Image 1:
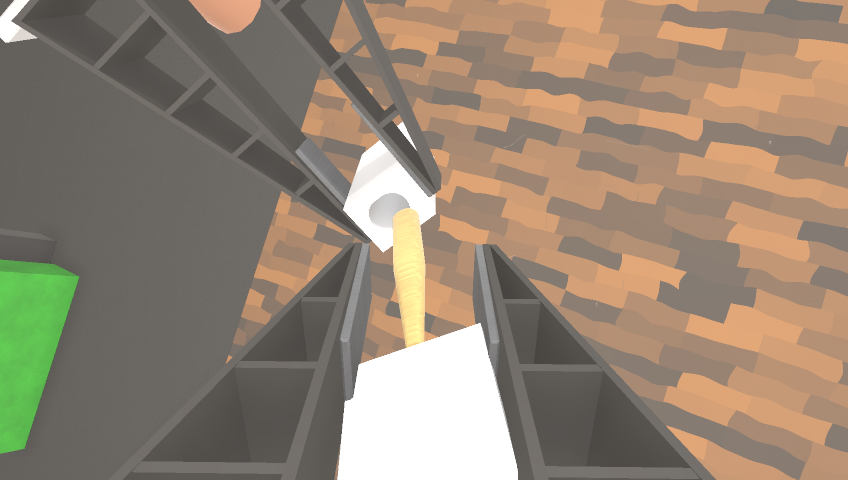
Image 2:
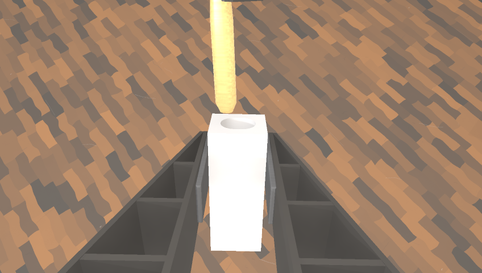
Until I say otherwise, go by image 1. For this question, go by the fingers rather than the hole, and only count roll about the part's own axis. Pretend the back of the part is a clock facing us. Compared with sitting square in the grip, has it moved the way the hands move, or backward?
It has moved backward, 21°.
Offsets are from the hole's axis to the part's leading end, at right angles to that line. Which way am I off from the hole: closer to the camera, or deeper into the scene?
Closer to the camera.
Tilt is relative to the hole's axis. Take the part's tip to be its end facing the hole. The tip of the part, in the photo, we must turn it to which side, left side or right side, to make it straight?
right
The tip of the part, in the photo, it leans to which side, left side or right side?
left
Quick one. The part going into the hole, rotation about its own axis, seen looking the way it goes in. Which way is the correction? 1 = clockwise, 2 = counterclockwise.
2
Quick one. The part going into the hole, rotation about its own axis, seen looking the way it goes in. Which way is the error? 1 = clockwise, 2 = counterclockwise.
1
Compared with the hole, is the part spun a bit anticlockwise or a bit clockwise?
clockwise
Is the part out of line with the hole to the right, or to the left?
right
